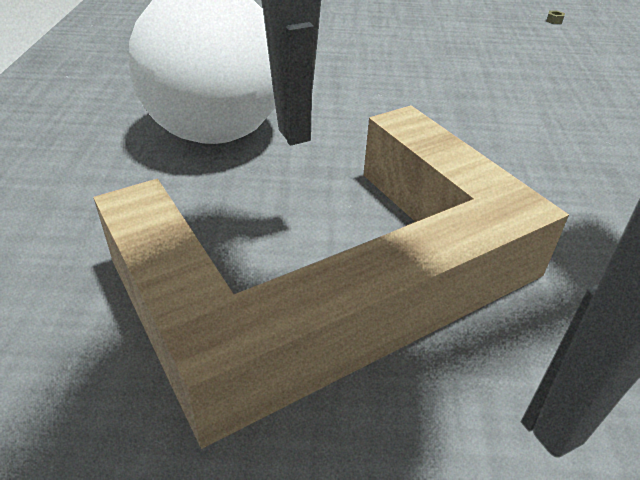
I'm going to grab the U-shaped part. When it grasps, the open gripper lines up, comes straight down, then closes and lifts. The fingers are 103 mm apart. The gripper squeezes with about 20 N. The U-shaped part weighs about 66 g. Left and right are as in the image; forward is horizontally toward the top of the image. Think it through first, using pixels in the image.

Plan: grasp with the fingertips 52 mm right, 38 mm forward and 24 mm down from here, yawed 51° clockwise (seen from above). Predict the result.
Open fingertips: (497, 339) and (547, 150)
Their height above the table: 9 mm
Way in: clear.
The fingers overlap it by 16 mm from their tips.
They meet a corner or a slope.
That's too steep for friction to hold.
Answer: It slips out as the fingers close.
